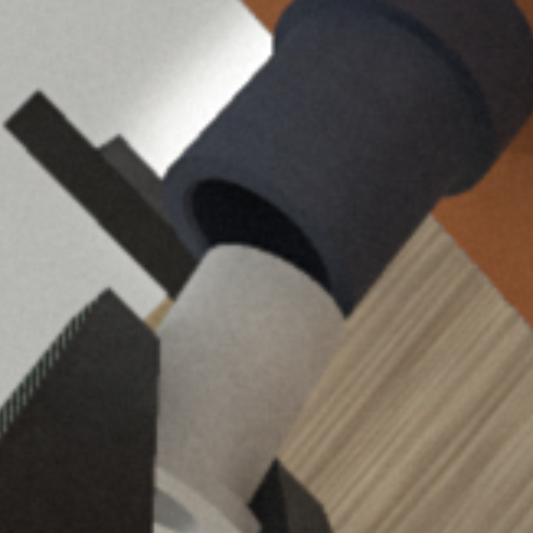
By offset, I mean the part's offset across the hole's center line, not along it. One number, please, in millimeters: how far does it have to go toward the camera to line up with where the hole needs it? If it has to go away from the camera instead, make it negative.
+3.7 mm
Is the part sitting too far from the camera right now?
Yes
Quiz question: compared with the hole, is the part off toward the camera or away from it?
Away from it
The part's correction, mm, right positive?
-4.5 mm
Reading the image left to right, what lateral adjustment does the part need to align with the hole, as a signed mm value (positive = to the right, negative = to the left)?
-4.5 mm
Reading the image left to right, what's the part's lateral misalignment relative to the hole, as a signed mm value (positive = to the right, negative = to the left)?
+4.5 mm
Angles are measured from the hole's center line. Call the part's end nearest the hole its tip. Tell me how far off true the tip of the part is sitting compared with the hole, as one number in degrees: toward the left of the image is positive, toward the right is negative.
6.9°
